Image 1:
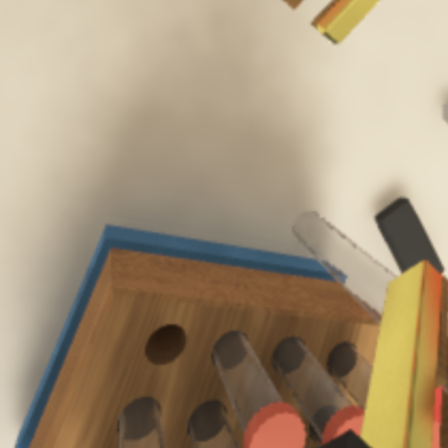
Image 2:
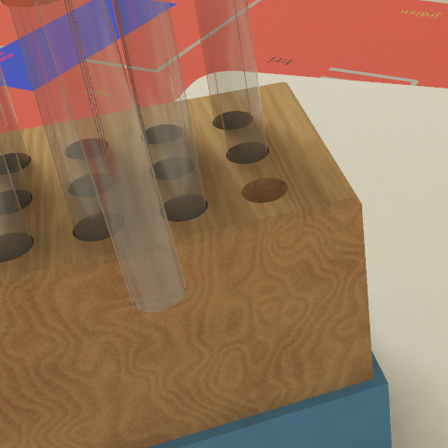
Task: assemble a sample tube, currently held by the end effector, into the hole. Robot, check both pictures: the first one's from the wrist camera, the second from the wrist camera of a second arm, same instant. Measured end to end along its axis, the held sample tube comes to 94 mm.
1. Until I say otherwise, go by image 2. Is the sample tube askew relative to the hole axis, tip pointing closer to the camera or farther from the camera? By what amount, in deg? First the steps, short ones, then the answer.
Tip at (160, 297)
30 mm back along its center line: (109, 131)
If it were straight, that would be at (122, 136)
The difference has a component of 8.5 px farther from the camera
At about 3.22 px/mm, that's 8.5 / 3.22 = 2.6 mm
Its rear end leans asin(2.6 / 30) = 5° that way, so its tip points closer to the camera
Answer: 5 degrees closer

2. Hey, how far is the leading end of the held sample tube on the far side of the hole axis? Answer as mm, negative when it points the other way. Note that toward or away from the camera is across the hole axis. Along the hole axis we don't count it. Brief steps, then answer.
Image 2: tip at (160, 297), hole at (264, 190)
Image 1: tip at (306, 225), hole at (166, 344)
Let g be the gap along the axis, d the offset away from image 2's camera, and s the offset to the right in image 2
s ≈ -21.5 mm
In image 2 it looks -15.0 mm out along the axis: 0.84 g + 0.53 d + 0.04 s = -15.0
In image 1 it looks 39.3 mm across the axis (right is positive): -0.61 d - 0.79 s = 39.3
Solving: g = 6.2 mm, d = -36.6 mm
Answer: -36.6
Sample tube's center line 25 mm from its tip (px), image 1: (337, 252)
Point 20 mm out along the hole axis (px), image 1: (173, 374)
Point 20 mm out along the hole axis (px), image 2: (252, 104)
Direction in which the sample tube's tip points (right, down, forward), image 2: [0.09, 0.87, 0.48]
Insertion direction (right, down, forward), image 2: [0.01, 0.84, 0.54]
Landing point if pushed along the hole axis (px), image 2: (167, 326)
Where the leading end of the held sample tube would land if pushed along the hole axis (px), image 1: (300, 221)
